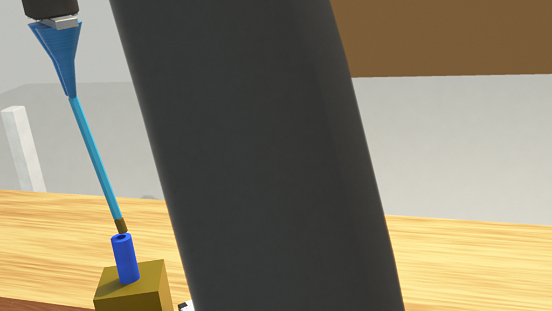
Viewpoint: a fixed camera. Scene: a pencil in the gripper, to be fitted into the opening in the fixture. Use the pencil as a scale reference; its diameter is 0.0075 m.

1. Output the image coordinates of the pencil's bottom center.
(123, 233)
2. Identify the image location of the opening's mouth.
(120, 237)
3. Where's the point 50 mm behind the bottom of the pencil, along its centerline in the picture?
(101, 173)
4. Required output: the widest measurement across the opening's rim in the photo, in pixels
11 px
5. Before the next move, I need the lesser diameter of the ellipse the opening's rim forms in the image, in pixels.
4 px
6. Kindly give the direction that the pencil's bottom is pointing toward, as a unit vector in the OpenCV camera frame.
[0.32, 0.94, 0.12]
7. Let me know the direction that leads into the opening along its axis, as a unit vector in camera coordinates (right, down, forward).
[0.12, 0.93, 0.34]
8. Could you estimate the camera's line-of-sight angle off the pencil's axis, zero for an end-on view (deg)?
81°
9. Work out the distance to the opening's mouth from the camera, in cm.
52.8 cm
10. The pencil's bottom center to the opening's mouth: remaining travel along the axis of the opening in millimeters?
3.3 mm
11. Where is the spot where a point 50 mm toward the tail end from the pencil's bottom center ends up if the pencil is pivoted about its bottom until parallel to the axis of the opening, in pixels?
(111, 174)
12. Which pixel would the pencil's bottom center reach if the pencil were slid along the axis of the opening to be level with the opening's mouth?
(124, 236)
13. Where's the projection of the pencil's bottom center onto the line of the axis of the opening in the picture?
(120, 233)
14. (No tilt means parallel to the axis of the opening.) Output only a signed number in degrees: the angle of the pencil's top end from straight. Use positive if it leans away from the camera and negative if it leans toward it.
16
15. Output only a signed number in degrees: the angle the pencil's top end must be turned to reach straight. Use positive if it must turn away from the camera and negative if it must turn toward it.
-16
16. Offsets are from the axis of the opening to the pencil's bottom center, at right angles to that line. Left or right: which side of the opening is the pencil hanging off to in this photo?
right
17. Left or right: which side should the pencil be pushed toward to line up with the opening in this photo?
left
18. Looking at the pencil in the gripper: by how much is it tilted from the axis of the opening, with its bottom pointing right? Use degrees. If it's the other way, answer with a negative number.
+8
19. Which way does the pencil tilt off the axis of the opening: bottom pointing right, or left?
right
